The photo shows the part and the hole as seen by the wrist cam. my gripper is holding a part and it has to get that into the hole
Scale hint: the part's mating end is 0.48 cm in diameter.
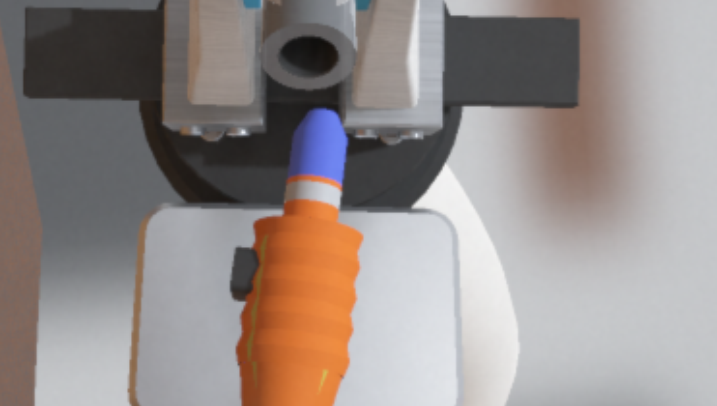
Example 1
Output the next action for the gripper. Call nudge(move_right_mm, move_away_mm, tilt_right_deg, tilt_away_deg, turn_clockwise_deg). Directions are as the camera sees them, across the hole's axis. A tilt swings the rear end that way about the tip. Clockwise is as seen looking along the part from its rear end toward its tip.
nudge(-1.4, 0.6, 7, -19, 0)
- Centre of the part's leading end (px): (323,114)
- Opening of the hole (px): (308,57)
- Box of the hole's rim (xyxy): [279, 37, 337, 76]
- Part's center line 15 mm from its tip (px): (302,276)
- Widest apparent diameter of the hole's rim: 58 px
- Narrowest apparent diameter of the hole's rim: 40 px
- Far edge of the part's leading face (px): (323,119)
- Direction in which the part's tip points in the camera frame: [0.12, -0.94, 0.33]
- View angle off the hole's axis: 47°
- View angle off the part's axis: 69°
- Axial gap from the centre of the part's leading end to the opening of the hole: 8 mm
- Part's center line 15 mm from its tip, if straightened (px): (323,254)
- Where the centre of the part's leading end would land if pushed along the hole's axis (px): (322,53)
